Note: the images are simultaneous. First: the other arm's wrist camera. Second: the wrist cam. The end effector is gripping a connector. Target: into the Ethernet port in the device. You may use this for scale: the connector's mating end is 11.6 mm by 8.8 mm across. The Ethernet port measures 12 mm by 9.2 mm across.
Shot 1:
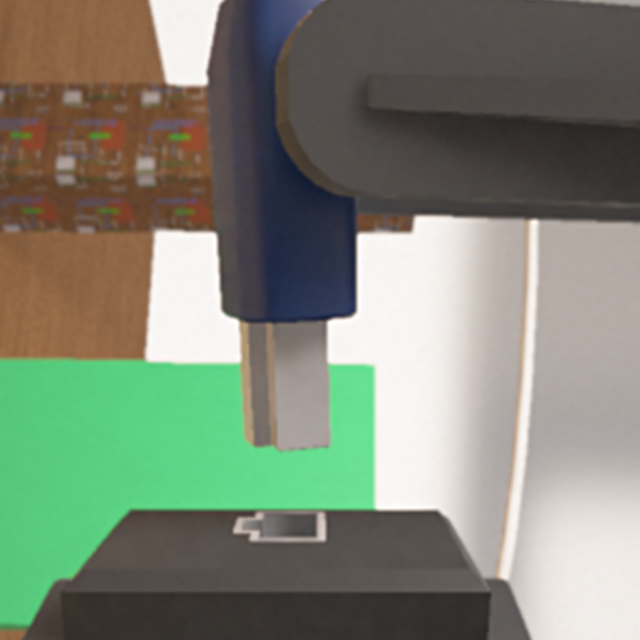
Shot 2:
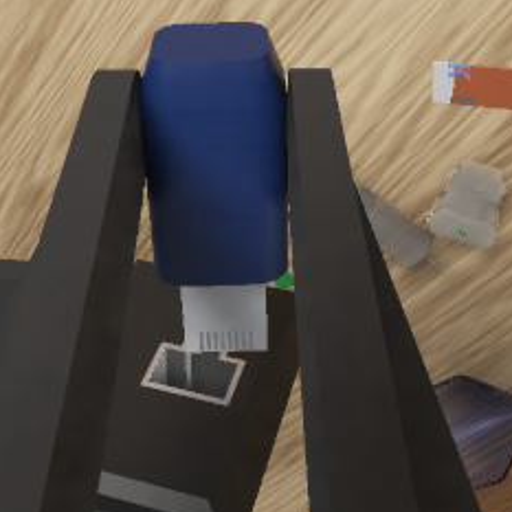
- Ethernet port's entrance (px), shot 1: (289, 525)
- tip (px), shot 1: (291, 440)
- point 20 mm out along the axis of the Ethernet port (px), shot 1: (287, 359)
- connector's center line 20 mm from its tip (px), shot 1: (285, 272)
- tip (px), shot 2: (227, 335)
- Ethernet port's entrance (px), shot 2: (193, 372)
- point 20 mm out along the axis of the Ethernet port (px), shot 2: (189, 272)
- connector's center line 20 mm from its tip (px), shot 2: (220, 224)
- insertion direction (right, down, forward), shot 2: [0.00, 0.88, 0.48]
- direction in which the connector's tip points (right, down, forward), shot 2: [0.03, 0.90, 0.44]
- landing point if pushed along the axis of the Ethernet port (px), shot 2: (228, 382)
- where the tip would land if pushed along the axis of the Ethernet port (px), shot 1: (292, 514)
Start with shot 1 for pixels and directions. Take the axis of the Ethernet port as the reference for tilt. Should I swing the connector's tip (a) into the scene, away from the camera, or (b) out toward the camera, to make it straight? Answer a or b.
b
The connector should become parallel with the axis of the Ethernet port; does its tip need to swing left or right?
left
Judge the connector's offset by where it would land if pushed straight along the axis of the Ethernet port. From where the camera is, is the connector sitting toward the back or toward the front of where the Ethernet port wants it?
back
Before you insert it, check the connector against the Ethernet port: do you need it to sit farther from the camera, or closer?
Closer
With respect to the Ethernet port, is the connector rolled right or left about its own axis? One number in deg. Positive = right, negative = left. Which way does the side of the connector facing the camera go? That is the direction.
17
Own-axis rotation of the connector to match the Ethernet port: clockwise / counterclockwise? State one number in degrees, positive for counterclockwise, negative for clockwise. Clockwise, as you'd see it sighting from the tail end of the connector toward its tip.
-17
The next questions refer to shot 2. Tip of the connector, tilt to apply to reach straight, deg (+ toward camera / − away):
-2°
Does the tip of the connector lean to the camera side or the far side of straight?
It leans to the camera side, by 2°.
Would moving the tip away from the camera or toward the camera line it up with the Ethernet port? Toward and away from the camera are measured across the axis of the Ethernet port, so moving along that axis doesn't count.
away
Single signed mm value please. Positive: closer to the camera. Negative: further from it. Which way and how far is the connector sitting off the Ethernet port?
2
